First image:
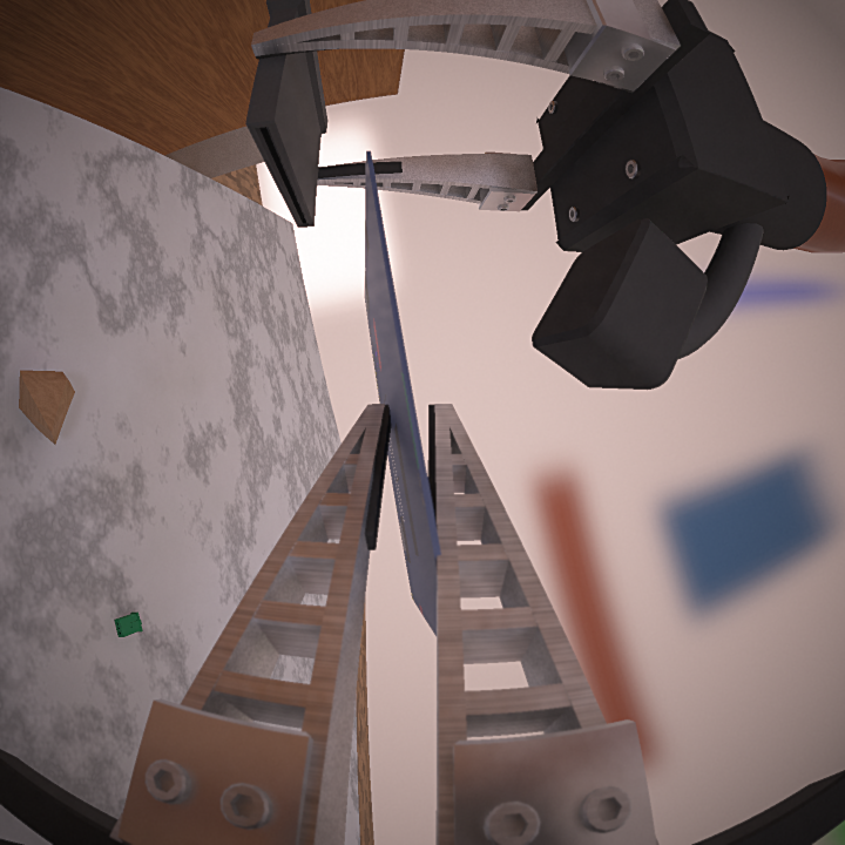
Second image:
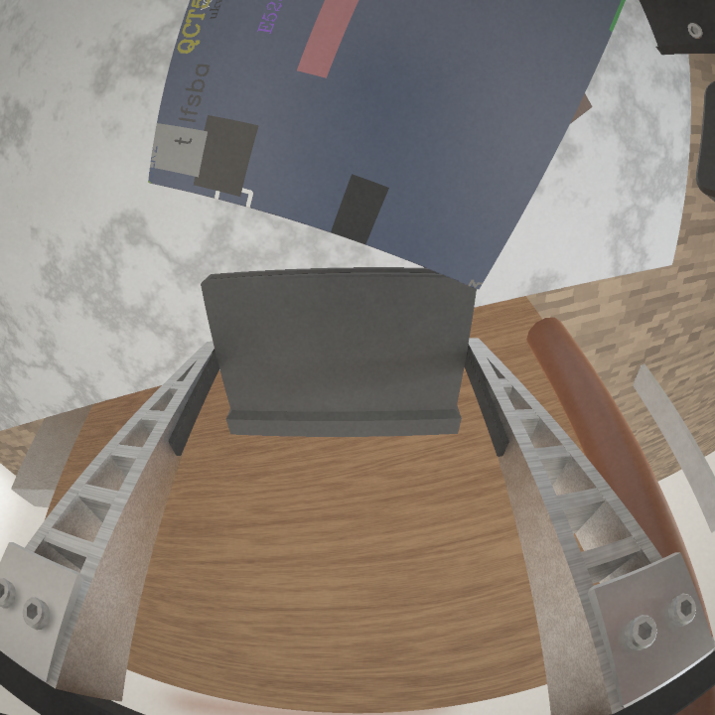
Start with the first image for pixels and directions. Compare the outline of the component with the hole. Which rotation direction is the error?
Clockwise

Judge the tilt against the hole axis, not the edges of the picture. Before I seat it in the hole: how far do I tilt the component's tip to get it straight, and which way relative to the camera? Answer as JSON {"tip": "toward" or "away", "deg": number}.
{"tip": "toward", "deg": 21}

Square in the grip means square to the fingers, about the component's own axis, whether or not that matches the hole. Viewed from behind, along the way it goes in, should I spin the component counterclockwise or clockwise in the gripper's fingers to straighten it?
counterclockwise

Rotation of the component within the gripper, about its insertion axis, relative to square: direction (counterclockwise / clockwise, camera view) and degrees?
clockwise, 8°

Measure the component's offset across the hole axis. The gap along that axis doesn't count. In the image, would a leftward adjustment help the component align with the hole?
Yes

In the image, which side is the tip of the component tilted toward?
Left
